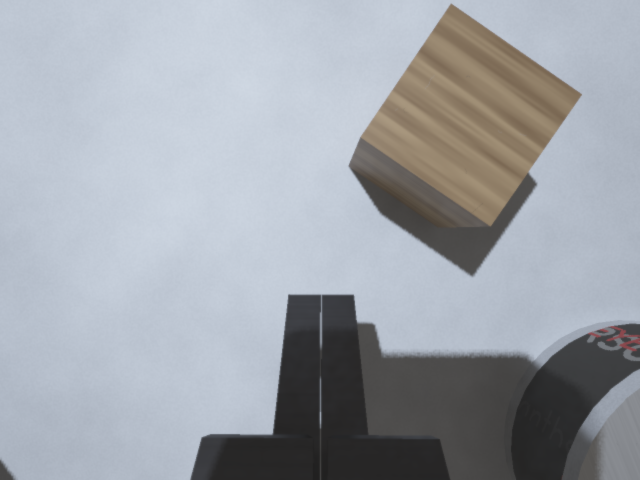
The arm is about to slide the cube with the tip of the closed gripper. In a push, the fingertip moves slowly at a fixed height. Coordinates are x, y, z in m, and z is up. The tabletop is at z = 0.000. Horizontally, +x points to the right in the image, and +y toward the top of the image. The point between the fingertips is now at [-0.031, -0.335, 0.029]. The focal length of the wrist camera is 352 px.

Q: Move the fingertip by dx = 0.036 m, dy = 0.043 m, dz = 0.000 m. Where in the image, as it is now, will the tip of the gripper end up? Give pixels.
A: [453, 165]

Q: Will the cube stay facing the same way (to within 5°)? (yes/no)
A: no

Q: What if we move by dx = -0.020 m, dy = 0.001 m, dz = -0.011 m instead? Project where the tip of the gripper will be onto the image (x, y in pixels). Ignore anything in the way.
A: [255, 307]

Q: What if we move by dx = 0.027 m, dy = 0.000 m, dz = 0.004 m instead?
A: [422, 325]
